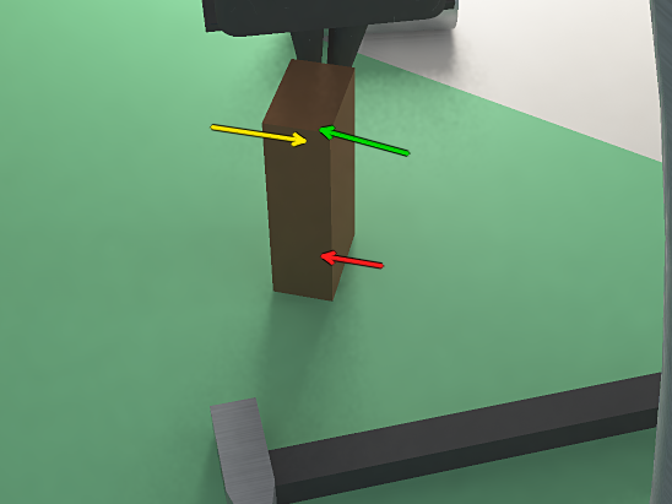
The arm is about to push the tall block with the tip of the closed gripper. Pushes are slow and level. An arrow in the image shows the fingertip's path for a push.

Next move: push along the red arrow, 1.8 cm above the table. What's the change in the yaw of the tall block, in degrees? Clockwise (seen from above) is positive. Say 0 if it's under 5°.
25
